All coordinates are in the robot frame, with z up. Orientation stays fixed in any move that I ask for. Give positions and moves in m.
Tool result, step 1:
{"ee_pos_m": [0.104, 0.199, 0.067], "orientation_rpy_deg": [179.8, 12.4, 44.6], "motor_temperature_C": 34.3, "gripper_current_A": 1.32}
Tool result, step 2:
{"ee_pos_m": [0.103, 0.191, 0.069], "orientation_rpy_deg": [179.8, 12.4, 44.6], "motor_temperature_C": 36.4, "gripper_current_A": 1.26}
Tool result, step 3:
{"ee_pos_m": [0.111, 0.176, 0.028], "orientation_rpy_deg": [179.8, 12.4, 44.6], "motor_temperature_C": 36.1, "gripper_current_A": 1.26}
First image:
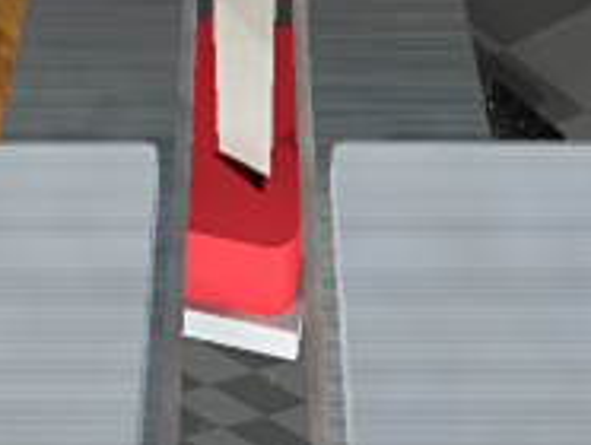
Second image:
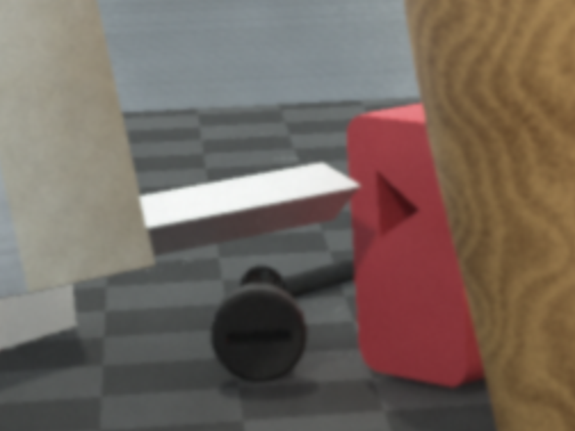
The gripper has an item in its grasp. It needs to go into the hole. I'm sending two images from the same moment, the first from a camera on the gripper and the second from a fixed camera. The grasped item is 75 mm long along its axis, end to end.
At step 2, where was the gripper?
[0.103, 0.191, 0.069]

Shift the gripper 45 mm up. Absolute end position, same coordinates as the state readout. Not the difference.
[0.111, 0.176, 0.073]
